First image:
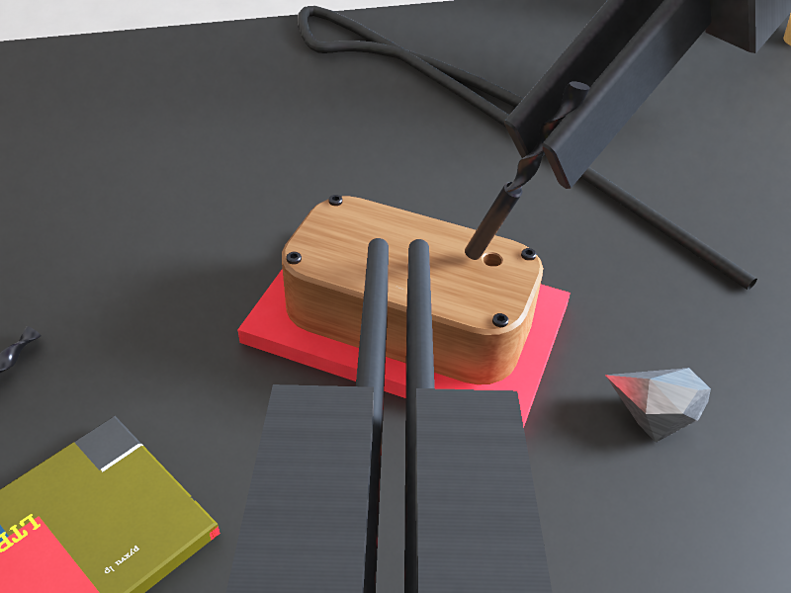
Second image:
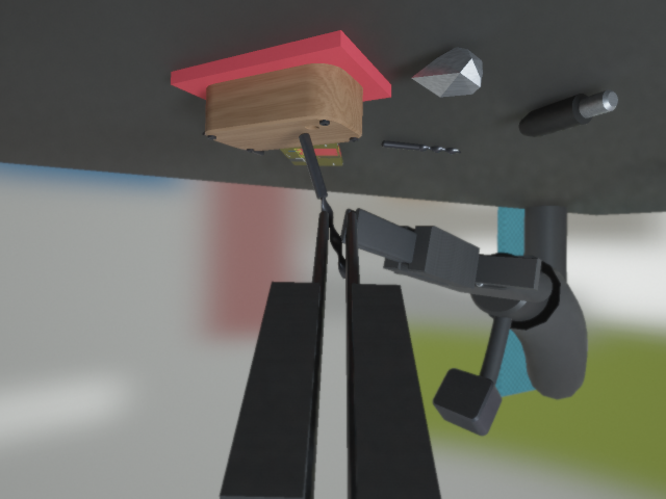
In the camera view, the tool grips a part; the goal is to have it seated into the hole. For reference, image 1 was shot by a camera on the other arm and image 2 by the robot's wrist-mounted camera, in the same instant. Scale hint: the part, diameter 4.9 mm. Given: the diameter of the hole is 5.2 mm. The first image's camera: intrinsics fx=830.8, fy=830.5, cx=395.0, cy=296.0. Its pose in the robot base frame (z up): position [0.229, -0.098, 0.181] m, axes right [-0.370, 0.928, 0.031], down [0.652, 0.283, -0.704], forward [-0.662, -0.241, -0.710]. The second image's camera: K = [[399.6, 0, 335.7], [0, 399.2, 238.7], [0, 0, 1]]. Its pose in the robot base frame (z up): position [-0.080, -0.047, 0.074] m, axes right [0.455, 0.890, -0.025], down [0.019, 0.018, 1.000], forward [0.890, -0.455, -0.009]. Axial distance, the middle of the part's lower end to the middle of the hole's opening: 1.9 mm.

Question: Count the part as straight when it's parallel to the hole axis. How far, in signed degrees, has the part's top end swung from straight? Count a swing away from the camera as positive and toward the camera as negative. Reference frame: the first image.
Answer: -8°
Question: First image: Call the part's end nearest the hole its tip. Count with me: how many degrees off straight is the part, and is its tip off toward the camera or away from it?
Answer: 8 degrees, away from the camera.
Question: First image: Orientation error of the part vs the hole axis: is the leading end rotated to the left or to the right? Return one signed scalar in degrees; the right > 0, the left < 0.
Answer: -17
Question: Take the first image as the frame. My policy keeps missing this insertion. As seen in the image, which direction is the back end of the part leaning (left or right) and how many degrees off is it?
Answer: Right, 17 degrees
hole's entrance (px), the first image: (492, 259)
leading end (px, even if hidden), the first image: (472, 253)
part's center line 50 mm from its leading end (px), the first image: (553, 127)
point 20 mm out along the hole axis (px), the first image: (501, 202)
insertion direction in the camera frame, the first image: [-0.03, 0.70, 0.71]
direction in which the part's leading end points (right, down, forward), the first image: [-0.29, 0.53, 0.80]
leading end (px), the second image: (303, 134)
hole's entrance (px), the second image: (312, 127)
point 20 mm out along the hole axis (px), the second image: (310, 176)
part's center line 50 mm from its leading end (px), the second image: (338, 248)
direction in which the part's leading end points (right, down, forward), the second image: [-0.29, -0.95, 0.08]
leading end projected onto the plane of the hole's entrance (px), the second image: (303, 130)
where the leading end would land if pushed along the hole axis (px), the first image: (471, 258)
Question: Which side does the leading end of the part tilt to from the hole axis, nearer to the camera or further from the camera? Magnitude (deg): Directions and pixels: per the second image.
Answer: further, 6°
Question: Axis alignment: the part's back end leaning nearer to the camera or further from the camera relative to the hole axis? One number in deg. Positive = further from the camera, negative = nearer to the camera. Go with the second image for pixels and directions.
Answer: -6
